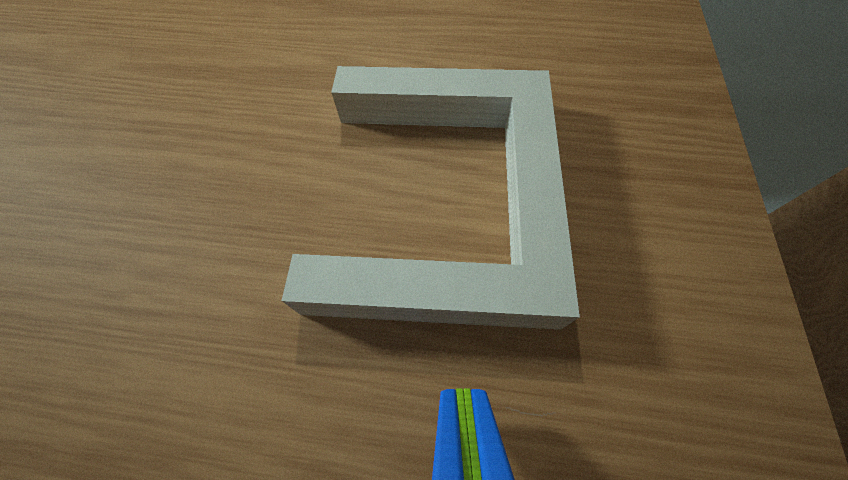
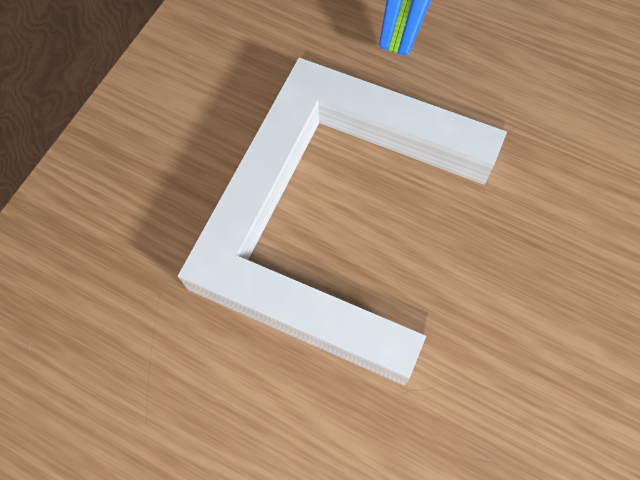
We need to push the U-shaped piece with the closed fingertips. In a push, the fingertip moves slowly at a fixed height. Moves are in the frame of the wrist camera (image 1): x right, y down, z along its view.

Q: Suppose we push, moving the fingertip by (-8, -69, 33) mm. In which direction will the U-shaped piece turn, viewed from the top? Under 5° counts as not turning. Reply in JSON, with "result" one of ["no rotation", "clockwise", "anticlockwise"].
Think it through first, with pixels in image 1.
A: The push goes from (462, 395) to (437, 204).
In image 1, it goes mostly up.
The center of mass is at (463, 182).
The push's line passes left of the center of mass.
Pushing up, left of the center of mass, turns it clockwise.
Answer: {"result": "clockwise"}

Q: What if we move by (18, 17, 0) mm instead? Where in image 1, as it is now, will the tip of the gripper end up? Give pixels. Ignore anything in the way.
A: (515, 446)

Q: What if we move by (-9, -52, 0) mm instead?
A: (436, 245)

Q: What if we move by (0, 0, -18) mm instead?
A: (469, 423)

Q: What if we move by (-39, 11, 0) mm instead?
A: (348, 428)
